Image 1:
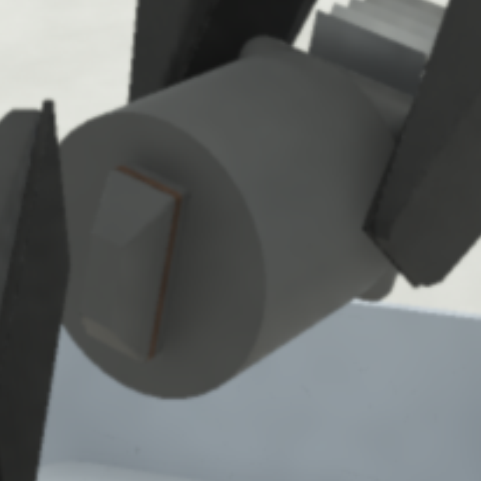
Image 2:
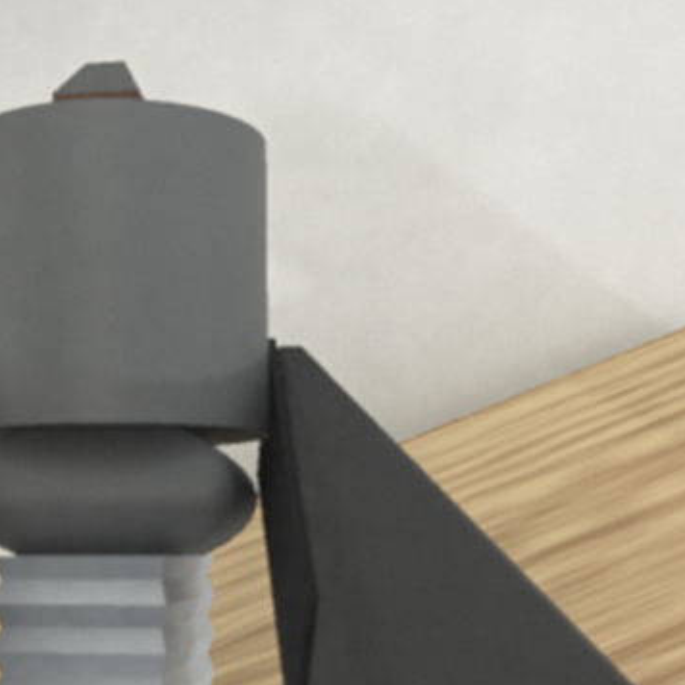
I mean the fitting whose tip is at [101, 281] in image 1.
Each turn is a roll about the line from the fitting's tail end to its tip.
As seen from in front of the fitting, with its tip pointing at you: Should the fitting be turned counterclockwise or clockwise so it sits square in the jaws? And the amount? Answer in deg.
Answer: 11.1° counterclockwise
